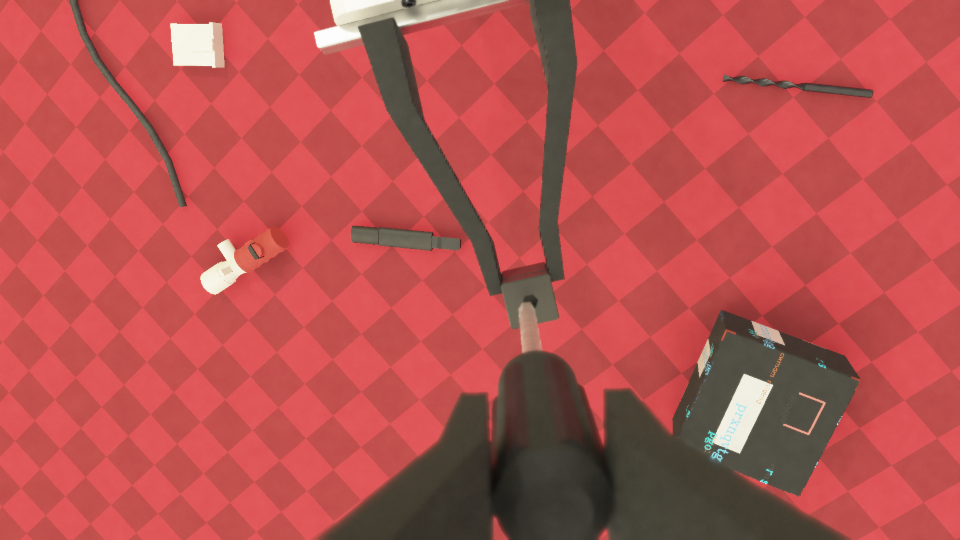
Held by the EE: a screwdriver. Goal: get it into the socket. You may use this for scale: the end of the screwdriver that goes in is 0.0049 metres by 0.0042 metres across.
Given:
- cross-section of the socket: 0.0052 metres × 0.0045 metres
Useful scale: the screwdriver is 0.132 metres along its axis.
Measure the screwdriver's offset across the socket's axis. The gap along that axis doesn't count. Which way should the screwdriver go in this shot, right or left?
It should go right.

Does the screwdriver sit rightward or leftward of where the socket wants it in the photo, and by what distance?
Leftward, 1.5 mm

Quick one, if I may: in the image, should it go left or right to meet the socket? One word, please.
right

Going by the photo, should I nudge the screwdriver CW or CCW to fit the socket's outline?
Nudge it 11° CCW.

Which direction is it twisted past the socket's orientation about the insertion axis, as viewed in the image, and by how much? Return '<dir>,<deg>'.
clockwise,11
